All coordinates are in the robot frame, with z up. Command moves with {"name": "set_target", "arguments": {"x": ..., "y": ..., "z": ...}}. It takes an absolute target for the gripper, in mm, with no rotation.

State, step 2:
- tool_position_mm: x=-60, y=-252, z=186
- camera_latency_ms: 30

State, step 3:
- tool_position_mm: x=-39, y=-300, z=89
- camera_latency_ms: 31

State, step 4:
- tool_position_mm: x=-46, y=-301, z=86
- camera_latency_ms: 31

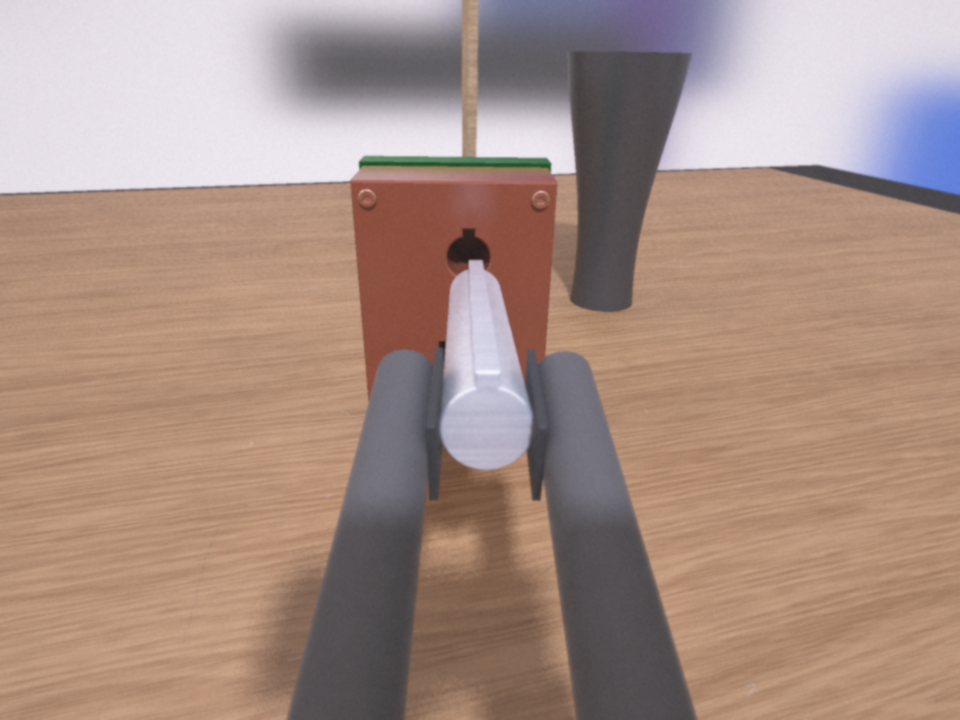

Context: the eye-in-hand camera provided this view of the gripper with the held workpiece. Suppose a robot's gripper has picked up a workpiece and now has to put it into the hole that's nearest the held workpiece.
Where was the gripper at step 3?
x=-39, y=-300, z=89

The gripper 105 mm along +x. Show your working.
Now at x=-46, y=-301, z=86
Move by x=105, y=0, z=0
x: -46 + 105 = 59
y: -301 + 0 = -301
z: 86 + 0 = 86
So: {"name": "set_target", "arguments": {"x": 59, "y": -301, "z": 86}}
